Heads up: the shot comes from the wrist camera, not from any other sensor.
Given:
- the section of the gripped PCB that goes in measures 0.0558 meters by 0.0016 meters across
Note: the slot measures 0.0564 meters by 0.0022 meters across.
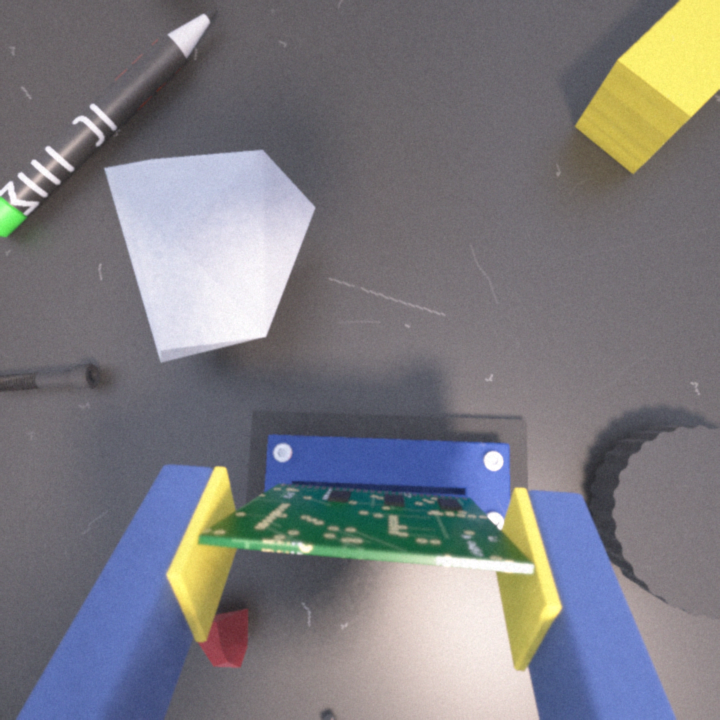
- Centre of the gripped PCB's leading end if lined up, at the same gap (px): [377, 494]
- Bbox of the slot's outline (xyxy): [291, 480, 465, 495]
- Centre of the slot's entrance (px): [377, 488]
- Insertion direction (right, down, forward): [0.05, 0.15, 0.99]
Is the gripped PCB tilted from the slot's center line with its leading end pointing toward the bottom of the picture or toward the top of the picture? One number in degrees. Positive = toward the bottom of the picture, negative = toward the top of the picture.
-2
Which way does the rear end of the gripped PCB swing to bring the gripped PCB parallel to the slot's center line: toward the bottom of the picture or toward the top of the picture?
Up
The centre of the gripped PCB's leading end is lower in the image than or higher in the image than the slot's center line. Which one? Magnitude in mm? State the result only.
Higher, 0.5 mm
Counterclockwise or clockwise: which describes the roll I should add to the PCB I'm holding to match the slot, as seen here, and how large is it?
Counterclockwise, 2°.
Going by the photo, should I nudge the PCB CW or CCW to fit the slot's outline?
Nudge it 2° CCW.
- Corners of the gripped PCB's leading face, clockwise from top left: [281, 483], [467, 497], [467, 503], [281, 488]
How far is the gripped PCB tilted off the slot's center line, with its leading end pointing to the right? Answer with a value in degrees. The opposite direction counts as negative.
1
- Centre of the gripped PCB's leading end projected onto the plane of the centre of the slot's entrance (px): [373, 486]
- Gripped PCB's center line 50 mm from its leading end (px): [362, 544]
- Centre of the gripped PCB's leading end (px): [372, 493]
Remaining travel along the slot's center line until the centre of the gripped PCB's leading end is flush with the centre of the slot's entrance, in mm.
Can't tell exactly when looking along the axis: roughly 11 to 26 mm. A side view would settle it.
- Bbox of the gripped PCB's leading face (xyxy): [281, 483, 467, 503]
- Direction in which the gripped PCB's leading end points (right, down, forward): [0.07, 0.12, 0.99]
